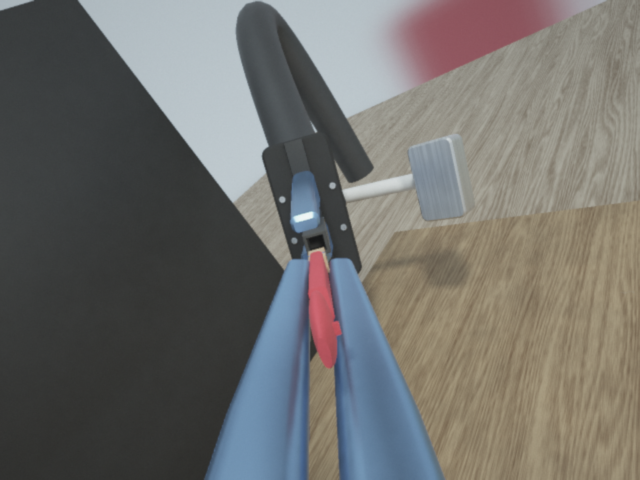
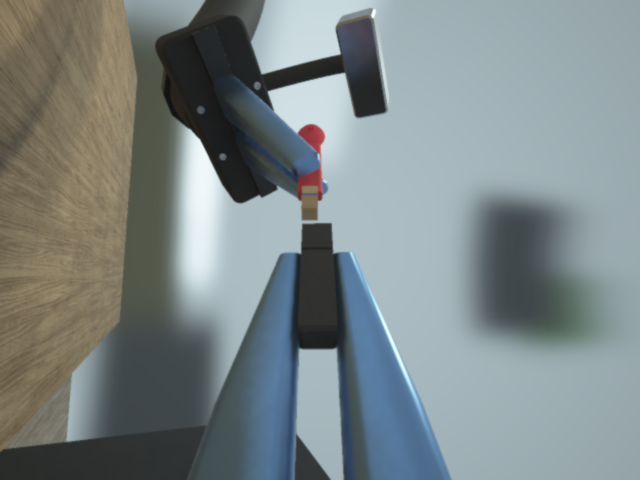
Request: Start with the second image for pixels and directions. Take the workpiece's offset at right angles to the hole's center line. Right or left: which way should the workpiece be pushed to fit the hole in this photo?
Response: It should be pushed to the right.

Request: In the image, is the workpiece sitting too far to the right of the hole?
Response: No

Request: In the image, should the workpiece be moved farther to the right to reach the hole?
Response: Yes
